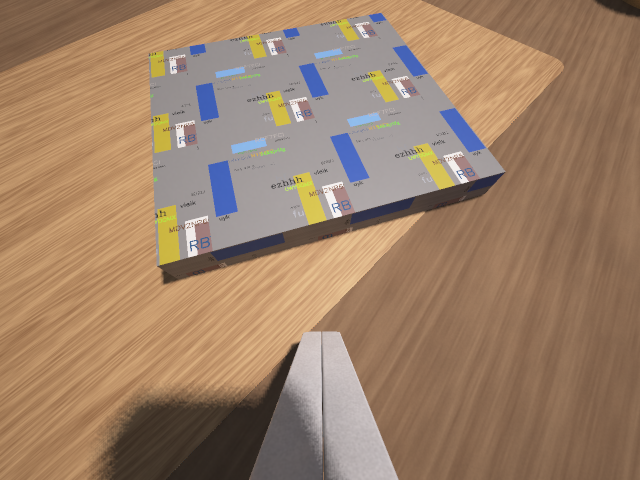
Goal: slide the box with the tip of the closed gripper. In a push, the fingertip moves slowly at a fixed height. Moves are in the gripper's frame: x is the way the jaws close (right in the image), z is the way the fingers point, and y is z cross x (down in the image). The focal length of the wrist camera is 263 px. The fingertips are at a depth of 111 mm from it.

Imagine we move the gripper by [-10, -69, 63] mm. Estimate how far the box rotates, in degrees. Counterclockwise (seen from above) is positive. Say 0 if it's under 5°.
0

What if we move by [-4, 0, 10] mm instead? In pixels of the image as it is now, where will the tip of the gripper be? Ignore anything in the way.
[313, 323]
